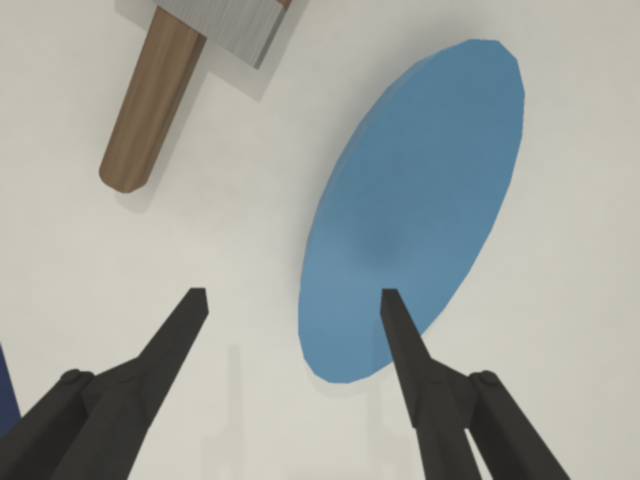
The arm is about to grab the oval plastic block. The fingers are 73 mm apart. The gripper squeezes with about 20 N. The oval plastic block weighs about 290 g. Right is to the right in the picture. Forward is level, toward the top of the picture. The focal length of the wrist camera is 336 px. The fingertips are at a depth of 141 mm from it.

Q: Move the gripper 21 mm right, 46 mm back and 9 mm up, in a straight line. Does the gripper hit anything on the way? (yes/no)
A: no

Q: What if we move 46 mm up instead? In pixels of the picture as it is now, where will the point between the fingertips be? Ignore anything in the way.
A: (283, 389)

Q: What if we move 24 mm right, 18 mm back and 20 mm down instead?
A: (345, 310)

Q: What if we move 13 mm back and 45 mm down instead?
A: (300, 275)

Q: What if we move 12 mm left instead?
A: (266, 301)
